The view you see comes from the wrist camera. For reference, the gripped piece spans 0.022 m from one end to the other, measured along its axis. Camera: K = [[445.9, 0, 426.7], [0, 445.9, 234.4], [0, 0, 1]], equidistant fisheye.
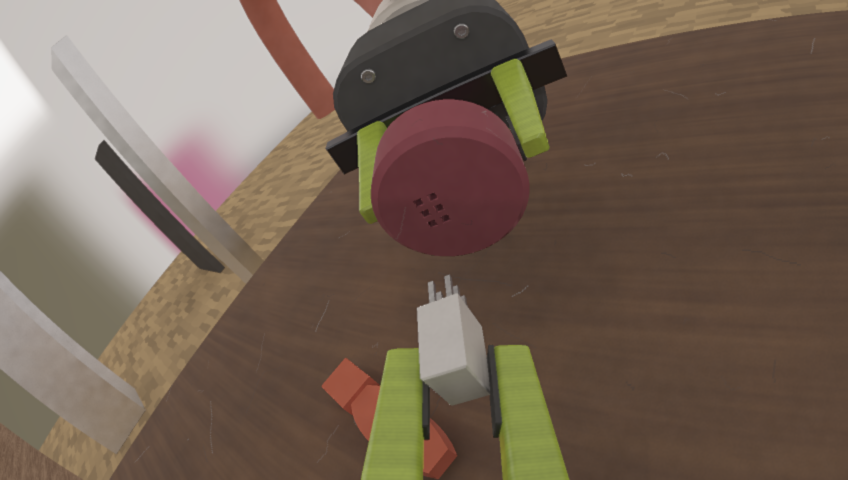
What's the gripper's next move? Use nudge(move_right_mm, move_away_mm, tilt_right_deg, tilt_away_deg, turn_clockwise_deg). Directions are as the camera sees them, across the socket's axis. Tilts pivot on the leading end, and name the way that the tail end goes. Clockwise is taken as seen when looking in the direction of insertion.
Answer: nudge(-2.2, -2.1, -2, -1, 0)

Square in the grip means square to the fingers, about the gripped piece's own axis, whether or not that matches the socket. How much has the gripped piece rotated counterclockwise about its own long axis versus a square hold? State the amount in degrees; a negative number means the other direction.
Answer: +25

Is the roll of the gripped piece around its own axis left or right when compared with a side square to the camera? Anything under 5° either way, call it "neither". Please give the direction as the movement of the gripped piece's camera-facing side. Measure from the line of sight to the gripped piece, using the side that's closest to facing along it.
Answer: Left
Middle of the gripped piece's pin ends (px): [447, 290]
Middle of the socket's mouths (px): [432, 210]
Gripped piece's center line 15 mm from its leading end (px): [454, 354]
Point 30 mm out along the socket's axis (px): [437, 310]
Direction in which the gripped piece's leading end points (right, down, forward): [-0.05, -0.66, 0.75]
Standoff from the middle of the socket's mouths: 0.0232 m
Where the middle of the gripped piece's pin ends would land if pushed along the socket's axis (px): [442, 217]
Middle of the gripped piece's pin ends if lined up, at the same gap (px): [435, 283]
